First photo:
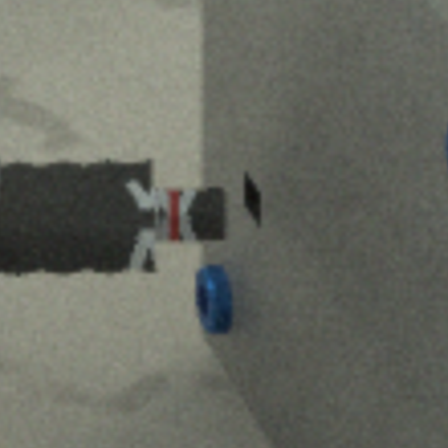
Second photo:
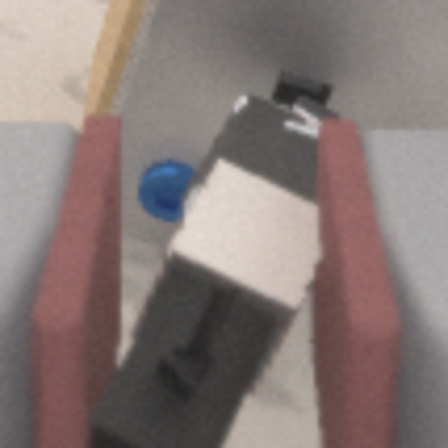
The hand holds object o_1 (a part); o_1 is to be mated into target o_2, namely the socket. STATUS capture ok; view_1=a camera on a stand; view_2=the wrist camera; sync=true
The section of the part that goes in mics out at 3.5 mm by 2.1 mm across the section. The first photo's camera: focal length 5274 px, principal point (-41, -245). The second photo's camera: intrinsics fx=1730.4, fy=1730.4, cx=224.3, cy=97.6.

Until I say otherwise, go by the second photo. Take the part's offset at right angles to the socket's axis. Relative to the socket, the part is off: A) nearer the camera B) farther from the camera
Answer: B

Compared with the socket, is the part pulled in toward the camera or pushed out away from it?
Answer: Pushed out

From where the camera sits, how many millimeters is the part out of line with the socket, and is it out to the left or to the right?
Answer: 1 mm, to the right

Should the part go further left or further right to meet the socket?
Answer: left

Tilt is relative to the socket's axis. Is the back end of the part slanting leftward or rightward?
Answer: It slants leftward.

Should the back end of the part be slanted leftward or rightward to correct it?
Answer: It should be slanted rightward.

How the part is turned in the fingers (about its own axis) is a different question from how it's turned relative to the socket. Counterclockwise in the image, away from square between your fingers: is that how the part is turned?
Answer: No

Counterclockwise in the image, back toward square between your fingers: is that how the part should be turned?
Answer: Yes

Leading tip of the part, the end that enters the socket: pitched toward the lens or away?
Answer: Away

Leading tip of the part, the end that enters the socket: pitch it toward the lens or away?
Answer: Toward the lens

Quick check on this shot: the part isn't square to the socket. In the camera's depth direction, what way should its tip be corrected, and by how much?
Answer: Toward the camera, 5°
